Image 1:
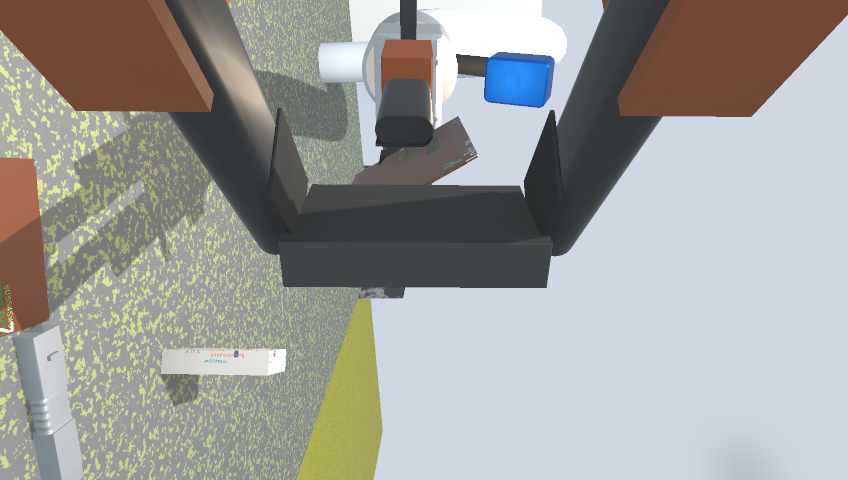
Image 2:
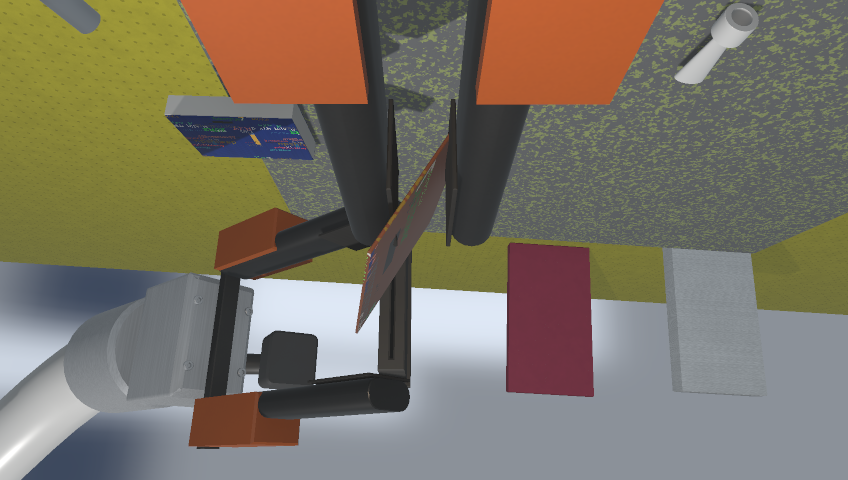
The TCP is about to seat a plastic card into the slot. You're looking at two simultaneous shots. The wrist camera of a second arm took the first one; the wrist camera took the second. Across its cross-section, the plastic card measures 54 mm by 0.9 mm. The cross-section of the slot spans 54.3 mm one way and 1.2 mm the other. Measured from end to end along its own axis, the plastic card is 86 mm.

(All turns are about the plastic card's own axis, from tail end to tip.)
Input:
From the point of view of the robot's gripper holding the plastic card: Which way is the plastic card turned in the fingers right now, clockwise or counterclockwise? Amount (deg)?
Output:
clockwise, 30 deg
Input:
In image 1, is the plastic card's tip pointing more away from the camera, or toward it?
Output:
toward
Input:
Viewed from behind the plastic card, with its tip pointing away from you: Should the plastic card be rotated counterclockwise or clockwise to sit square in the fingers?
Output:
counterclockwise
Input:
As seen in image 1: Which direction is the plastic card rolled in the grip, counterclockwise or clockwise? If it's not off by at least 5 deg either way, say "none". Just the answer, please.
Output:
counterclockwise
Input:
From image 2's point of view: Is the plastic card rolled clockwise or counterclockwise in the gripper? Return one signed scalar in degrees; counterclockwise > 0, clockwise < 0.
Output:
-30
